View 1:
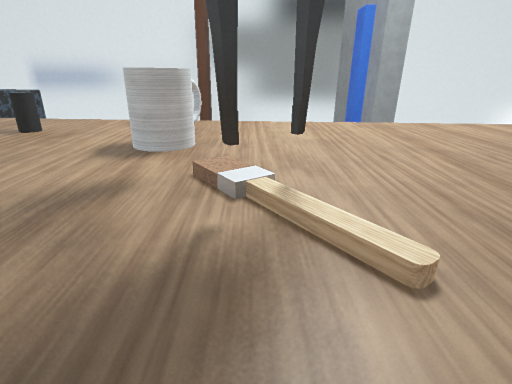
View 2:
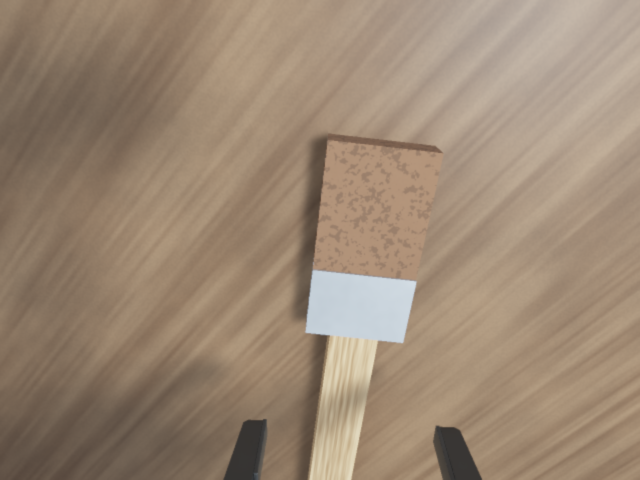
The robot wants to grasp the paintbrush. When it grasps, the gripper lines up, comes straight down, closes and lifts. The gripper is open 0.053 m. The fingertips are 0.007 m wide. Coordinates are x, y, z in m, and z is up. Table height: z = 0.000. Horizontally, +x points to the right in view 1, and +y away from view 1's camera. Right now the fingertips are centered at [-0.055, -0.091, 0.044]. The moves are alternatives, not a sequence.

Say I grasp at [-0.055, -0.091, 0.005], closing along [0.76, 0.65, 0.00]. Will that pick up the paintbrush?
Yes

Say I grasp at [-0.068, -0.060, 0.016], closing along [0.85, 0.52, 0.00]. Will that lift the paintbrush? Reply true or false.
false

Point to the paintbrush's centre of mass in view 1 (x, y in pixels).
[266, 191]

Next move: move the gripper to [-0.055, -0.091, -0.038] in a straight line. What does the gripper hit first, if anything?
The table

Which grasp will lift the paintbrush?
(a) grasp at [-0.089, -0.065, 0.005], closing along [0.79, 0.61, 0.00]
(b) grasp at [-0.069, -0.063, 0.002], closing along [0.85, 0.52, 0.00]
(b)

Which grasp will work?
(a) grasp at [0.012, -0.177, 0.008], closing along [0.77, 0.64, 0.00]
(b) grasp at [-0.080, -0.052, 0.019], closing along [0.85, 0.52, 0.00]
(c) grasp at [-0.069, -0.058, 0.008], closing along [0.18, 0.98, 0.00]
(a)

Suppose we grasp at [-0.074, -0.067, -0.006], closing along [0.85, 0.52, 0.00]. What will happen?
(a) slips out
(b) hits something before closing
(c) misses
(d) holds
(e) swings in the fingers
b
